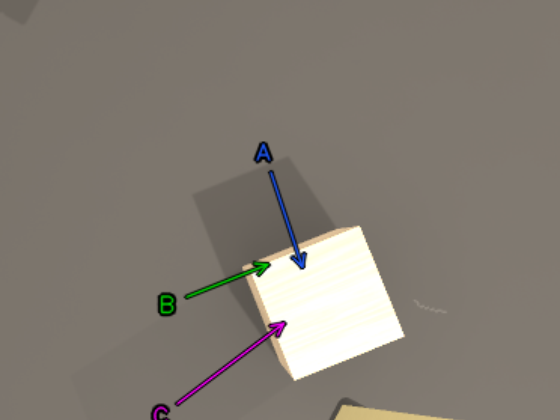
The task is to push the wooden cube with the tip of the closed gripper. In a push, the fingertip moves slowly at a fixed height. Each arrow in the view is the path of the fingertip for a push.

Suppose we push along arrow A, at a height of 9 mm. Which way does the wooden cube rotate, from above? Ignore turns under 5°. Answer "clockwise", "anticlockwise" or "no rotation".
no rotation
